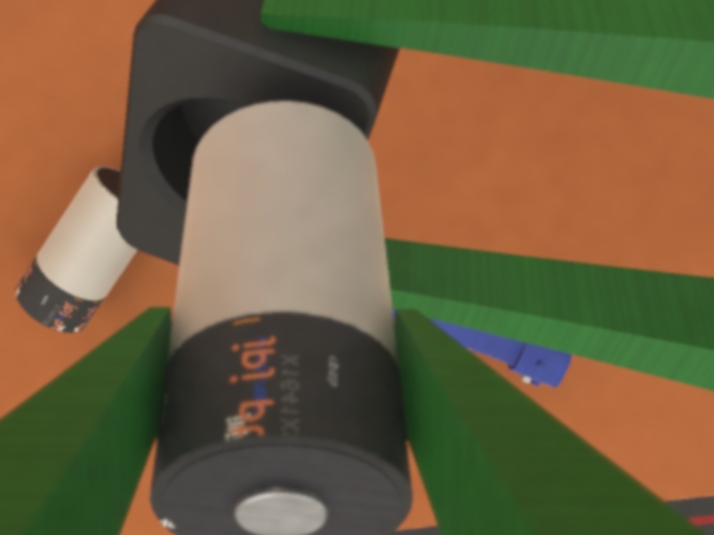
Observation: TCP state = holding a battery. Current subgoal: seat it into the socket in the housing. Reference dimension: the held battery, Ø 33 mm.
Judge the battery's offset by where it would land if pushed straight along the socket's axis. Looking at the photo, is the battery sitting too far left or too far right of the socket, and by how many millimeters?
Too far right, 9.4 mm

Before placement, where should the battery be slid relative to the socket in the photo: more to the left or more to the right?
It should be slid more to the left.

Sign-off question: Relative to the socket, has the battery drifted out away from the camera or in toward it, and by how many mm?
In toward the camera, 14.5 mm

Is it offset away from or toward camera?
Toward

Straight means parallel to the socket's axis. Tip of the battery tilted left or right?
Left

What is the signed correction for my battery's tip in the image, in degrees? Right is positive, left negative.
15°

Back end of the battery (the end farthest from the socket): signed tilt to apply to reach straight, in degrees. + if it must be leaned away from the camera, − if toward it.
6°

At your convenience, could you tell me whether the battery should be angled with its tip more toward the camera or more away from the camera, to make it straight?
Toward
